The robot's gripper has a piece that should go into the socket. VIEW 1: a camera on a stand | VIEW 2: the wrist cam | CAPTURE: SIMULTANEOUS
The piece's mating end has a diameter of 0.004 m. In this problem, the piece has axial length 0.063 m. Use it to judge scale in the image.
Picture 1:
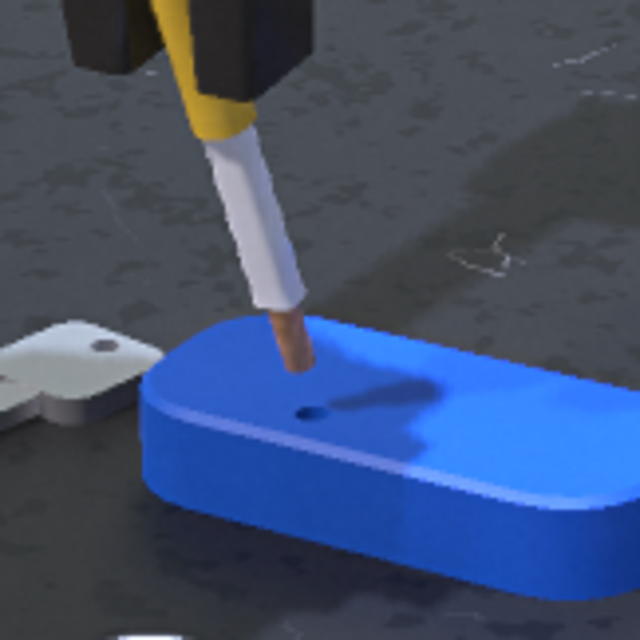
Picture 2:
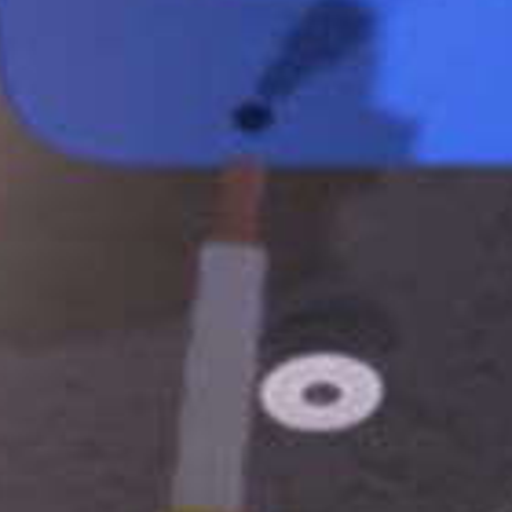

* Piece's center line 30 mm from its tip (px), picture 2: [211, 452]
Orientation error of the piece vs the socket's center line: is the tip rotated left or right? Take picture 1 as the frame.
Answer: Right
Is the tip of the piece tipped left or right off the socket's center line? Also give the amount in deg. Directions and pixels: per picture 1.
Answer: Right, 14 deg
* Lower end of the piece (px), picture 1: [301, 364]
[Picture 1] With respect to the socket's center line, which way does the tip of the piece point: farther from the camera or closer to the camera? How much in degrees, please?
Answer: Farther, 10 deg
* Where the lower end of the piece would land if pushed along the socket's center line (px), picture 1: [302, 414]
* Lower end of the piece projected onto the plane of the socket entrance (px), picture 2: [242, 122]
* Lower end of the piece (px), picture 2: [244, 166]
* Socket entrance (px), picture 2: [252, 117]
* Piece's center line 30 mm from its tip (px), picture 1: [238, 164]
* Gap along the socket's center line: 7 mm
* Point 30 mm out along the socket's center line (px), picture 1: [308, 187]
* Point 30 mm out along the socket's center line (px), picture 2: [262, 342]
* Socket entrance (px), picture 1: [312, 413]
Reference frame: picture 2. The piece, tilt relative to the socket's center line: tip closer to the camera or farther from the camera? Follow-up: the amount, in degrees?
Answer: Closer, 16 deg
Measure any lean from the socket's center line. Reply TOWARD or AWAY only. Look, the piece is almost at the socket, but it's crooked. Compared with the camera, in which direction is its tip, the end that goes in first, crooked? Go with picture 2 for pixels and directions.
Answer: TOWARD
